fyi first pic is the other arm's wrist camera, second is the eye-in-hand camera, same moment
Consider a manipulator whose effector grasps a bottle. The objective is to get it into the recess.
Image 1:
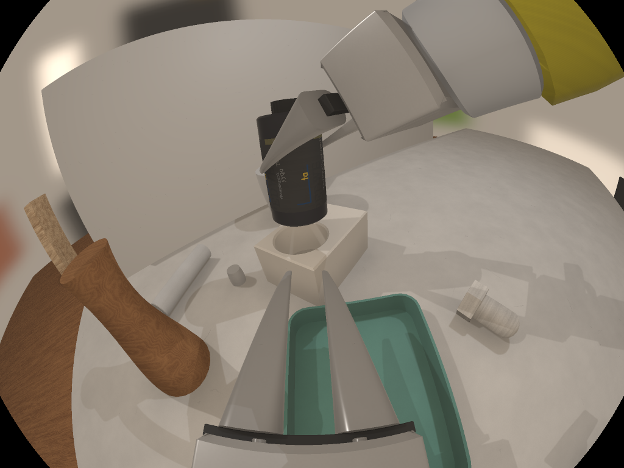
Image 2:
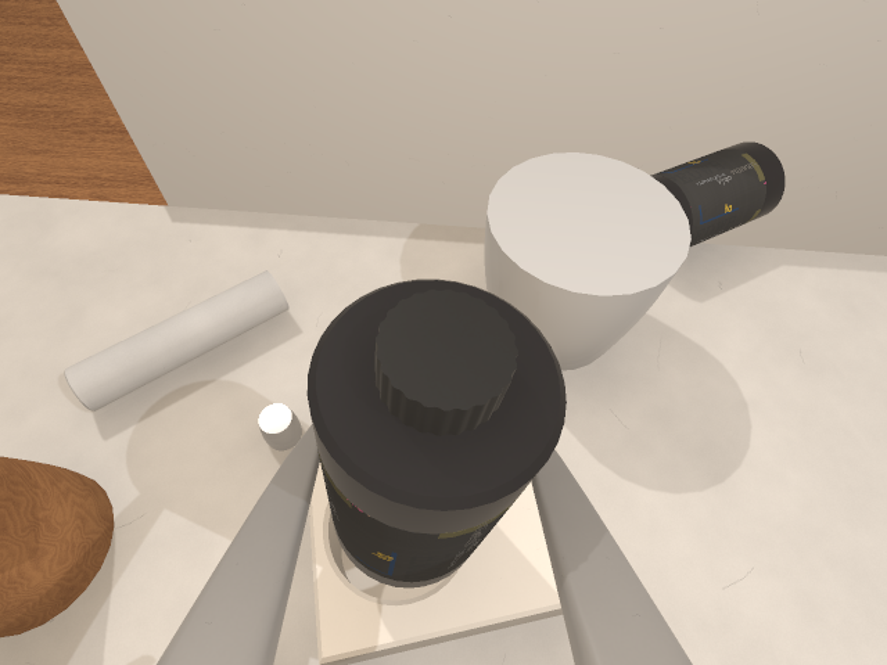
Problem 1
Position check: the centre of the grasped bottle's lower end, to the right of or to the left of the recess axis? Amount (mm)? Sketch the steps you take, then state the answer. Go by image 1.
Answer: Bottom at (300, 214), recess at (300, 235)
Gap along the axis ≈ 24.7 mm
Pushed straight in, it lands at (304, 233)
Its miss has a component of 4.1 px to the right
Scale that way ≈ 0.9 px/mm
Offset = 4.1 / 0.9 = 4.6 mm
Final answer: right, 4.6 mm
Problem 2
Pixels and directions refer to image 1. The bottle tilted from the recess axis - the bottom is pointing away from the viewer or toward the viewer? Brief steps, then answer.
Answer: If it were straight, the bottle would be seen about 62° from end-on
It's seen about 65° from end-on
Its back end leans 65 - 62 = 3° away from the viewer, so its bottom points toward the viewer
Final answer: toward
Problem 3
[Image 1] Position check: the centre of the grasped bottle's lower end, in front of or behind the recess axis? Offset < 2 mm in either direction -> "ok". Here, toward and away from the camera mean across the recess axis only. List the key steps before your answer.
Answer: Image 1: bottom at (300, 214), recess at (300, 235)
Image 2: bottom at (409, 505), recess at (397, 521)
Let g be the gap along the axis, d the offset away from image 1's camera, and s the offset to the right in image 1
s ≈ 4.5 mm
In image 1 it looks 22.3 mm out along the axis: 0.83 g + 0.55 d - 0.01 s = 22.3
In image 2 it looks 5.4 mm across the axis (right is positive): 0.72 d + 0.69 s = 5.4
Solving: g = 24.8 mm, d = 3.2 mm
Final answer: behind
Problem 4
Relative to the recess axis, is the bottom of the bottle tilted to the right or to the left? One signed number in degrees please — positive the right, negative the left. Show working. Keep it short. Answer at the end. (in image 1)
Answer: Bottom at (300, 214)
50 mm back along its center line: (294, 168)
If it were straight, that would be at (290, 169)
The difference has a component of 3.7 px to the right
At about 1.04 px/mm, that's 3.7 / 1.04 = 3.6 mm
Its back end leans asin(3.6 / 50) = 4° that way, so its bottom points to the left
Final answer: -4
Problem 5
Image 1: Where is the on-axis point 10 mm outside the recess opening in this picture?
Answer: (298, 228)
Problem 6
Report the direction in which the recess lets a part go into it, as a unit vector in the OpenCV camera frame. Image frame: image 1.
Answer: [0.15, 0.82, 0.56]
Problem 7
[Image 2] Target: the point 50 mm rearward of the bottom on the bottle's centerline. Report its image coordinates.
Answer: (420, 460)
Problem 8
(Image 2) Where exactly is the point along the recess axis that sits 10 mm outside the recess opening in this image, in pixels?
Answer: (396, 515)
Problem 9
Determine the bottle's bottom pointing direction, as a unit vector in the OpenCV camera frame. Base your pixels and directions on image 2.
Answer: [-0.11, 0.56, 0.82]
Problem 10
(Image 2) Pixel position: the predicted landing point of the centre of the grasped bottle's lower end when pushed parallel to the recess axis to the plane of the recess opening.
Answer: (410, 521)
